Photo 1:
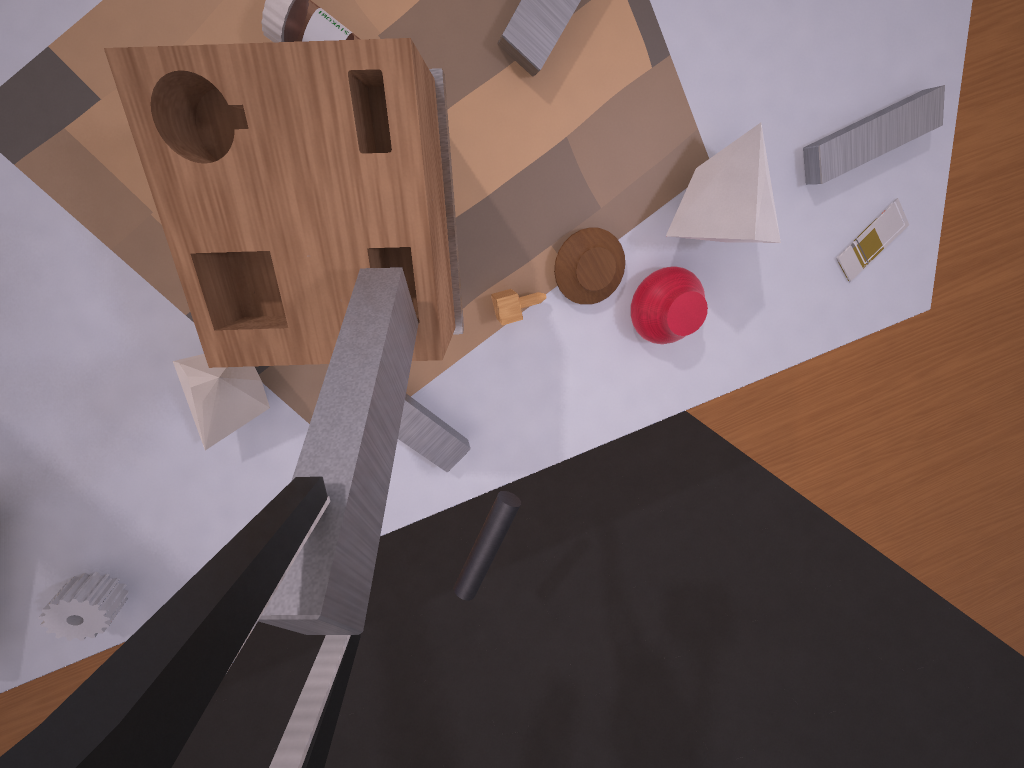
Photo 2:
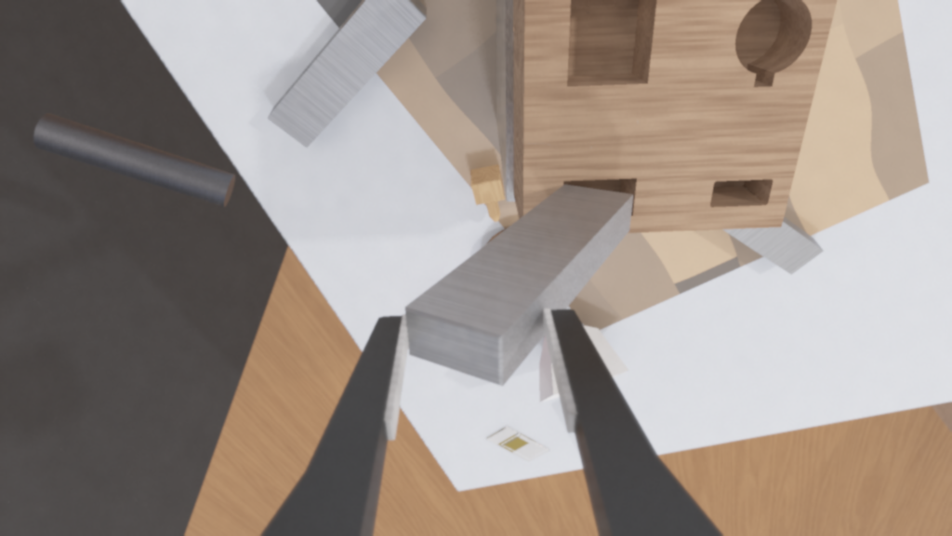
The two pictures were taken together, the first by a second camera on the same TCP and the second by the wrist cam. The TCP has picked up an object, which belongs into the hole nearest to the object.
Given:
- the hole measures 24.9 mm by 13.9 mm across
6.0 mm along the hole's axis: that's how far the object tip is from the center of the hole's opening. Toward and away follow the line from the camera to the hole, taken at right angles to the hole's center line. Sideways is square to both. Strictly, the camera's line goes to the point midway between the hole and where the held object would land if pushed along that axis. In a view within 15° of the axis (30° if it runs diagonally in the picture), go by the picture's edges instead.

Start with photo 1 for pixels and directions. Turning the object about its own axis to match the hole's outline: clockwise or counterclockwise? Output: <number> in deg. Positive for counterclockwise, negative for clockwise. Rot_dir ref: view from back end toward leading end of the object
0
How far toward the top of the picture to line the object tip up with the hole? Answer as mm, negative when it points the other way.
2
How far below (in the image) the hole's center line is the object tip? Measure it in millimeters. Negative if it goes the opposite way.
2
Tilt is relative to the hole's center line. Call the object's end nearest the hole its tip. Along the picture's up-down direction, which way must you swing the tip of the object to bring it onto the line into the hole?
Downward
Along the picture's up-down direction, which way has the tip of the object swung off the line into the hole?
Upward
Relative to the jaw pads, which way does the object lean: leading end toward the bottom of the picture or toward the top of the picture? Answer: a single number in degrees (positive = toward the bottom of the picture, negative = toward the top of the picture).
-31
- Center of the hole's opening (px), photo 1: [394, 287]
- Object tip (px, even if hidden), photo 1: [391, 296]
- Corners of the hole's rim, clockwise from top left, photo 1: [367, 248], [410, 246], [419, 323], [378, 324]
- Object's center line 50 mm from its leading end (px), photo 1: [358, 434]
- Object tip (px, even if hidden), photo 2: [597, 206]
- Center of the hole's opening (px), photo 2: [598, 198]
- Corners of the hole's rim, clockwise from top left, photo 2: [563, 181], [637, 178], [632, 216], [562, 218]
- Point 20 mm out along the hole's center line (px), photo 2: [612, 222]
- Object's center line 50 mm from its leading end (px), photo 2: [535, 266]
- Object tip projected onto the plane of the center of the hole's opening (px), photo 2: [593, 200]
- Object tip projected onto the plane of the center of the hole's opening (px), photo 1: [396, 292]
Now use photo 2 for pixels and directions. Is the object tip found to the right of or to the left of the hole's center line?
Left
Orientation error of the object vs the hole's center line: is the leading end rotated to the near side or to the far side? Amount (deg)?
Far side, 18°
